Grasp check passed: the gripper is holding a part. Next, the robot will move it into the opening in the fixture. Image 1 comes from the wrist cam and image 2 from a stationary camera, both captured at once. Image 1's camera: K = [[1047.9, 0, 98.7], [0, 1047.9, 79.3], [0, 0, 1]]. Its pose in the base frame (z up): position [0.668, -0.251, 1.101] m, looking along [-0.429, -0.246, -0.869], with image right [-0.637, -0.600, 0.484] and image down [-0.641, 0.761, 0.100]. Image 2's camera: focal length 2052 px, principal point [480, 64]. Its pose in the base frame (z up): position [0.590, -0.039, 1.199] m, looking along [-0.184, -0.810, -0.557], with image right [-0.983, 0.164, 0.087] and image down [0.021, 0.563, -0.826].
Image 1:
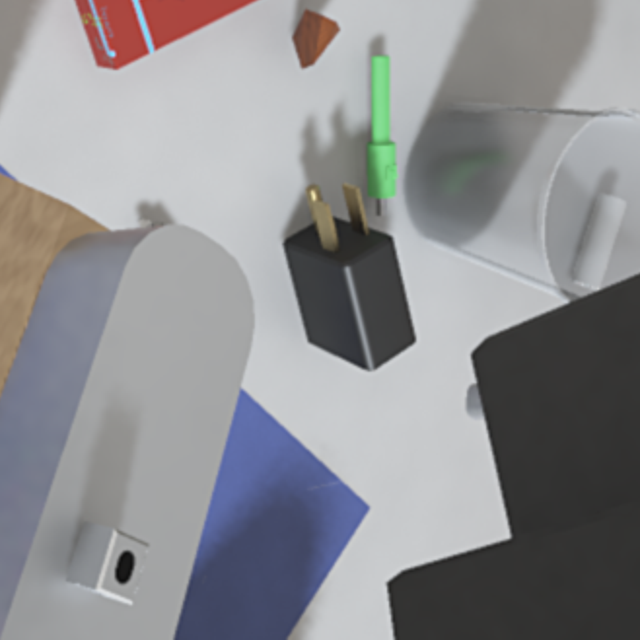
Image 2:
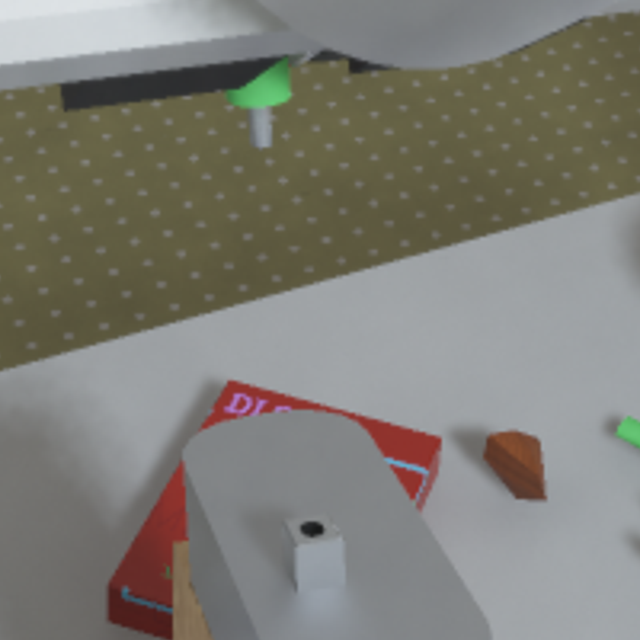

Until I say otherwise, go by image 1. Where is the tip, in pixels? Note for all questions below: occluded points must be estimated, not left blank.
[473, 401]
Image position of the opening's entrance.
[125, 567]
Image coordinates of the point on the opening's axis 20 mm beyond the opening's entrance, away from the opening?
[229, 597]
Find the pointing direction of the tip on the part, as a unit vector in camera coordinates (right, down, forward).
[-0.60, 0.18, 0.78]
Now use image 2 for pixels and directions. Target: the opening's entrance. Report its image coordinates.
[312, 529]
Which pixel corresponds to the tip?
[261, 143]
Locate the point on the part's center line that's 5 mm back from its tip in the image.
[259, 110]
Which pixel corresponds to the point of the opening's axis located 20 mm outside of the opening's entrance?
[306, 397]
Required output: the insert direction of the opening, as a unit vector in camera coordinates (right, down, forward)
[0.02, 0.96, 0.28]
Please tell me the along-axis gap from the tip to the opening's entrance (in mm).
48 mm
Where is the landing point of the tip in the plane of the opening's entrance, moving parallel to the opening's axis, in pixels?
[275, 444]
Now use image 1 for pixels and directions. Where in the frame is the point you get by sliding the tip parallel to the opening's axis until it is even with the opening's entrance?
[186, 380]
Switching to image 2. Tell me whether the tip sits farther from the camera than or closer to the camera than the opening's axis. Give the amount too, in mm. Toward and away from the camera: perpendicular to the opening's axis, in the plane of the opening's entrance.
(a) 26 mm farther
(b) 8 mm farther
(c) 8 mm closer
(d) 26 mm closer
a
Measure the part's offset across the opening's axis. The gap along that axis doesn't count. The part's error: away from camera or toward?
Away from the camera.
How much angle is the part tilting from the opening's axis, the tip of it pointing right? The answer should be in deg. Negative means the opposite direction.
+1
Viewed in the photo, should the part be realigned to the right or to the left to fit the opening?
Right
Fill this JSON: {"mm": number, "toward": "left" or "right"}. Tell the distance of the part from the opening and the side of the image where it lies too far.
{"mm": 5, "toward": "left"}
